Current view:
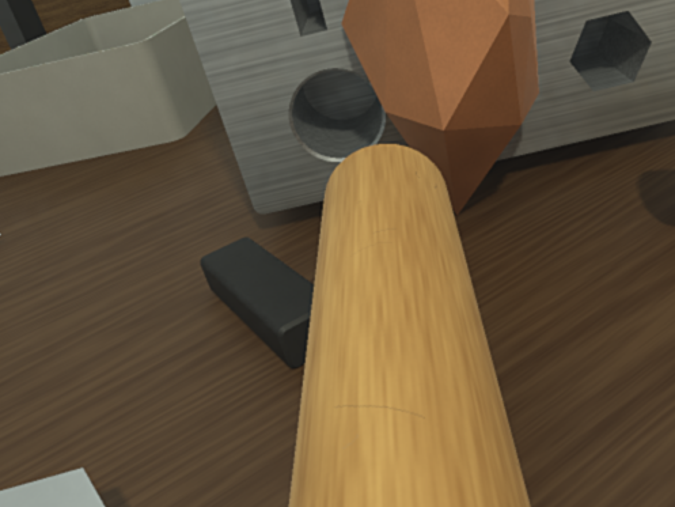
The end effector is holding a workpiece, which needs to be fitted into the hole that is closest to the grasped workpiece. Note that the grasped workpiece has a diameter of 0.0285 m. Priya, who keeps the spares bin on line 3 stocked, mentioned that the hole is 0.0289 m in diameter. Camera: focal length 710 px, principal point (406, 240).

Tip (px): (386, 202)
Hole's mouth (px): (337, 116)
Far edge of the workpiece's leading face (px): (384, 256)
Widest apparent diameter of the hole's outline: 91 px
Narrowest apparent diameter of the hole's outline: 87 px
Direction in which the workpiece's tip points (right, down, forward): [-0.05, -0.46, 0.88]
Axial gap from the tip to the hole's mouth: 71 mm
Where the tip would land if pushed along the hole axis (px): (379, 112)
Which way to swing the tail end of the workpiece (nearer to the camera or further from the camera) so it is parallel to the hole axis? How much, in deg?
Nearer, 1°
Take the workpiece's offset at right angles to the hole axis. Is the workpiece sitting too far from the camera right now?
No
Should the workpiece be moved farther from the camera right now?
Yes
